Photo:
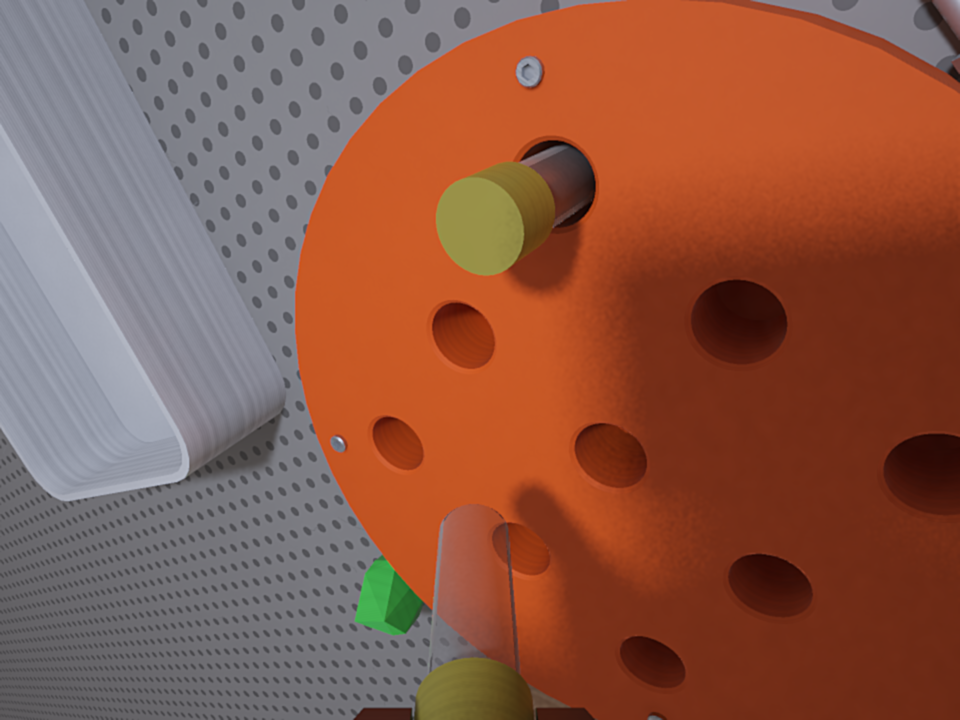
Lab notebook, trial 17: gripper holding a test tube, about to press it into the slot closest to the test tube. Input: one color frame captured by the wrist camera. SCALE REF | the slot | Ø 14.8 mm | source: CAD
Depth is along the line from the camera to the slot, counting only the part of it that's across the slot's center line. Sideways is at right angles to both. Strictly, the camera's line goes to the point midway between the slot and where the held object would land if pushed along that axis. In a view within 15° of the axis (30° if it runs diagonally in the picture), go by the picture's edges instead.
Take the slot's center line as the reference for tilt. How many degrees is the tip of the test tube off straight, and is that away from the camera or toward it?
21.1°, away from the camera
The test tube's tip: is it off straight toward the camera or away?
Away, by 21.1°.
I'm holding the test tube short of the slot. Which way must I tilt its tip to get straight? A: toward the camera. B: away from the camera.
A
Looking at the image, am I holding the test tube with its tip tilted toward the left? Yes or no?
Yes
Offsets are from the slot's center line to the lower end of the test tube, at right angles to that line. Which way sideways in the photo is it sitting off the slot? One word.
left
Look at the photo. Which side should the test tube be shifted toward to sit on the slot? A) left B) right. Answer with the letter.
B
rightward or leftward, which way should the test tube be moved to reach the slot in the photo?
rightward
